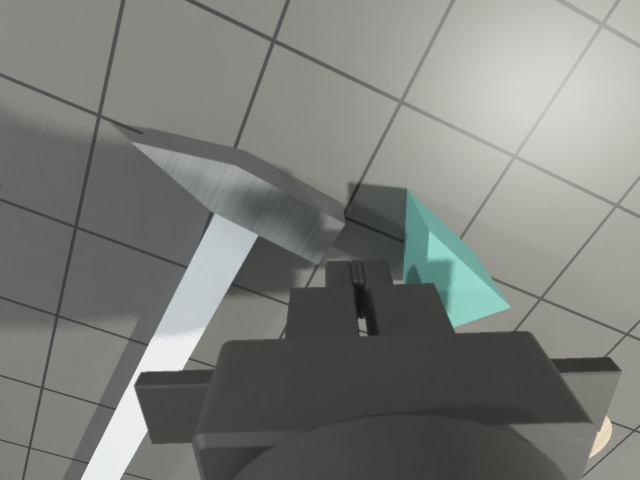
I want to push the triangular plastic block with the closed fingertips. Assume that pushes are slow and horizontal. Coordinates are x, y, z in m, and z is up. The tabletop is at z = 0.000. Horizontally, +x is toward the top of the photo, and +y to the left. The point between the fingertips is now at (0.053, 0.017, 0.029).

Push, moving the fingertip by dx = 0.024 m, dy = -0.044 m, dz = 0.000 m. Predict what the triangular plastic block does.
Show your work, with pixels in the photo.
The push goes from (356, 278) to (480, 221).
In the photo, it goes mostly right.
The center of mass is at (440, 265). Projected to the push's height, it's at (445, 276).
The push's line passes above the center of mass.
Pushing right, above the center of mass, turns it clockwise.
Answer: It slides, and turns clockwise by about 55° (seen from above).
